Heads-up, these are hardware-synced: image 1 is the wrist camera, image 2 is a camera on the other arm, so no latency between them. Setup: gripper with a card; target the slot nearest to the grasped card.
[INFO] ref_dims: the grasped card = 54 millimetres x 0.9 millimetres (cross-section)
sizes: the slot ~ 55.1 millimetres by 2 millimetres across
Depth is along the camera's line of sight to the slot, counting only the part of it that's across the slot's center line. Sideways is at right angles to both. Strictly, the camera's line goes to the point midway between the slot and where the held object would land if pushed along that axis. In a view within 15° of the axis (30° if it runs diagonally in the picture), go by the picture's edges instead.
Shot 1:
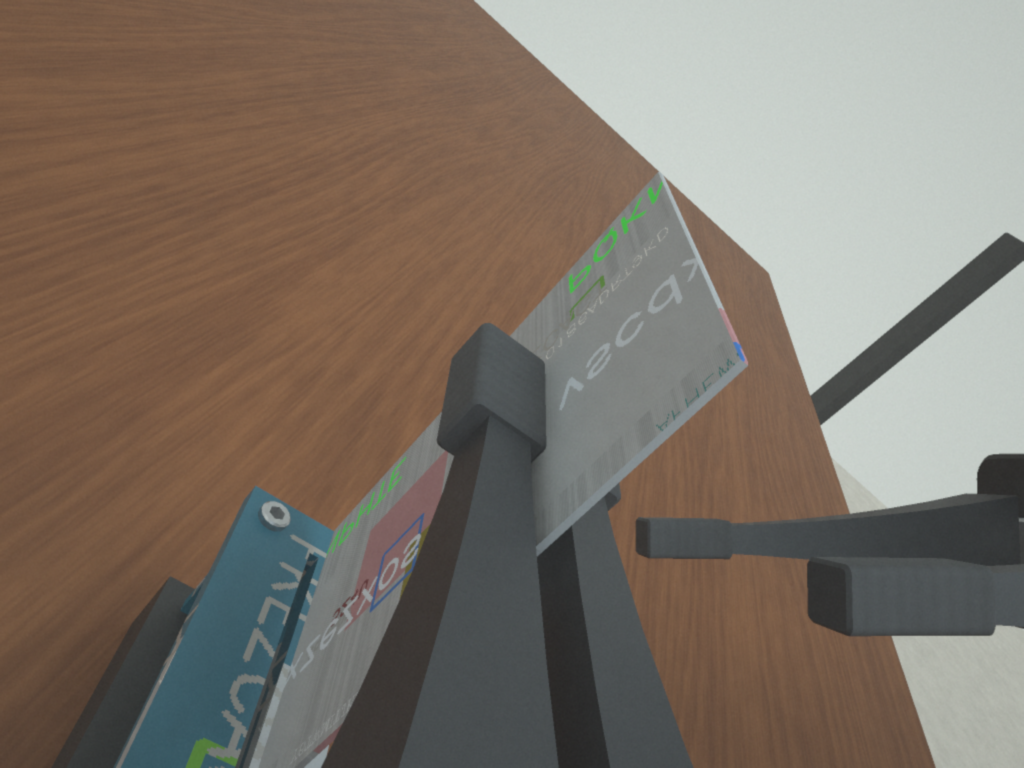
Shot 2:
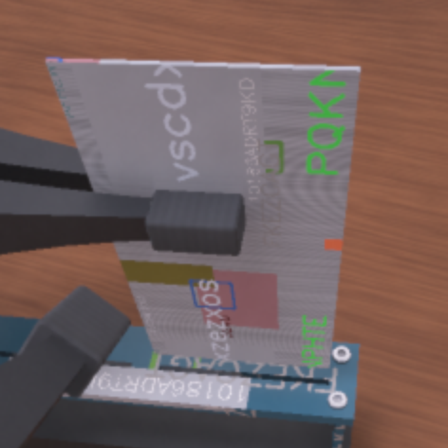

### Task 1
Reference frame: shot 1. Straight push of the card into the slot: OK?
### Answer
Yes. It's lined up and straight, so slide it straight in.

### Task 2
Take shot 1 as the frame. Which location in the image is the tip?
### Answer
(299, 648)

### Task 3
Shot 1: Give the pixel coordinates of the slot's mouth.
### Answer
(273, 674)

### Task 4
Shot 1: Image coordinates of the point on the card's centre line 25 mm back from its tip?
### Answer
(388, 556)

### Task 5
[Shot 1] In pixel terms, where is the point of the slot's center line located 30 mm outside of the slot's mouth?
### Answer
(378, 569)

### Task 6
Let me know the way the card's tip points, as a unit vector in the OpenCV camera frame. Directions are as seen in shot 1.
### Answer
[-0.62, 0.66, 0.42]

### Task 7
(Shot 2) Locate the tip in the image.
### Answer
(240, 360)

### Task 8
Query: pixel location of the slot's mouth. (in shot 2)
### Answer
(242, 374)

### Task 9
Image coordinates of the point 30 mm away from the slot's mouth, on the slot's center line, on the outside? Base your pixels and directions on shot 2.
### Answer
(233, 313)

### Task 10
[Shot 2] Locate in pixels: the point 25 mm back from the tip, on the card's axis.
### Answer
(233, 305)

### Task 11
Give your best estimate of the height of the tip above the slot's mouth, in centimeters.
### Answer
0.79

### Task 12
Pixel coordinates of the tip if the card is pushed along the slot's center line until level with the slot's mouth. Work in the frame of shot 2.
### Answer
(243, 374)

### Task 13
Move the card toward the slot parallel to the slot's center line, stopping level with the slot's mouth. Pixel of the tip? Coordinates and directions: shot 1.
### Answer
(273, 674)
